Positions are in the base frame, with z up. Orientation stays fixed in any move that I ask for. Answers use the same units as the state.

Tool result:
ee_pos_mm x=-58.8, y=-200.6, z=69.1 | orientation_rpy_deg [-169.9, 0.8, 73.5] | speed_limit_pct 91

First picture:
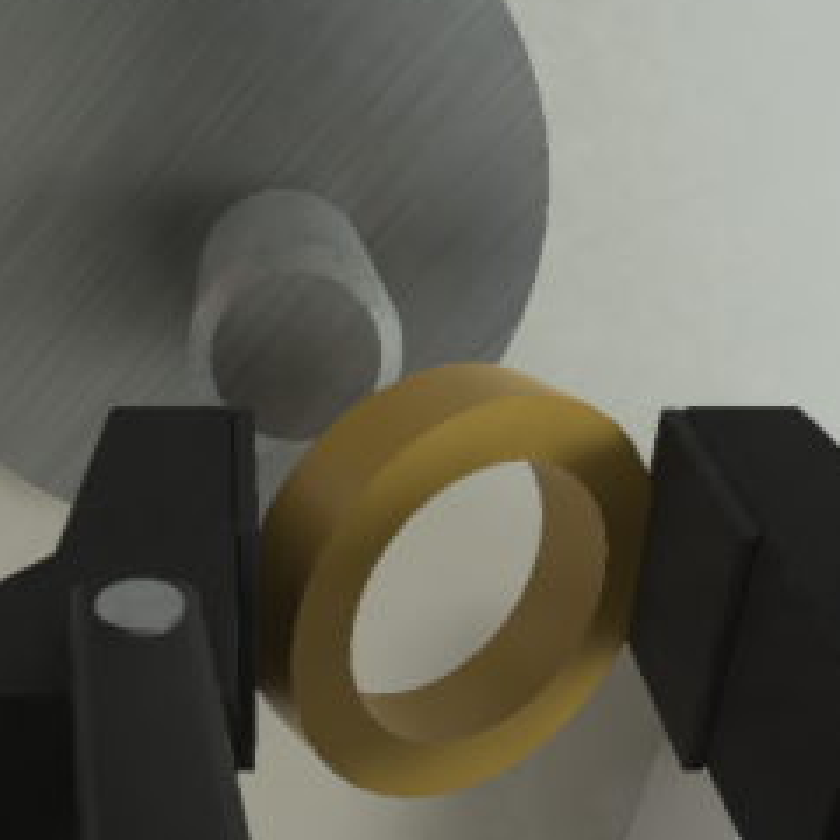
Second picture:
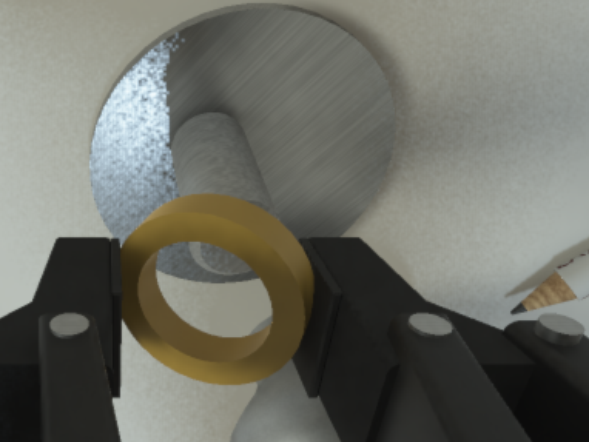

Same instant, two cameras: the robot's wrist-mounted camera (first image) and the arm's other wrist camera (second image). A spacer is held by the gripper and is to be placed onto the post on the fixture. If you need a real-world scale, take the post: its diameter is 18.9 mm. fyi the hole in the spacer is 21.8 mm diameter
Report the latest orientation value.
[-169.9, 0.8, 73.5]
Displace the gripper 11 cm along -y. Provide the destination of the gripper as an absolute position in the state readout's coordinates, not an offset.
x=-58.8, y=-310.6, z=69.1
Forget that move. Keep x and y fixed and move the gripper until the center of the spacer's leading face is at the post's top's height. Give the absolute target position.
x=-58.8, y=-200.6, z=45.7
